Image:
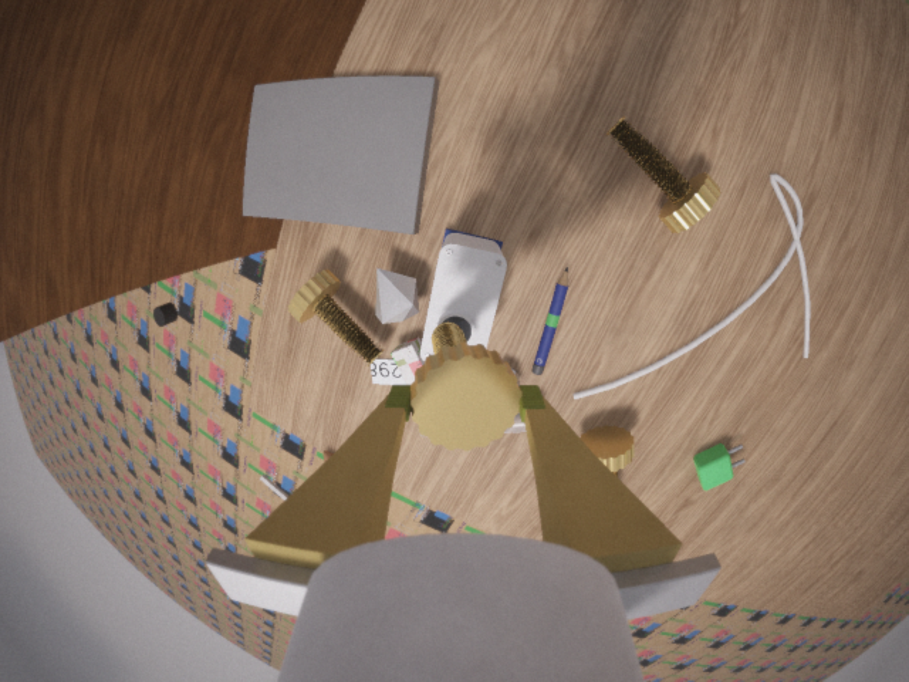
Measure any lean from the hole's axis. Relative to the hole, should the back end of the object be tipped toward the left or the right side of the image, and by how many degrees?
Toward the left side, 9 degrees

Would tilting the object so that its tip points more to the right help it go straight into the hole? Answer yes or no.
yes

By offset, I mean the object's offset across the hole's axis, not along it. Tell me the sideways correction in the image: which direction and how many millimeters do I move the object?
Right, 4.7 mm

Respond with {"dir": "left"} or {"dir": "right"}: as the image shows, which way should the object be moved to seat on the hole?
{"dir": "right"}

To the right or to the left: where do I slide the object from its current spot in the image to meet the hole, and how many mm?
To the right, 4.7 mm
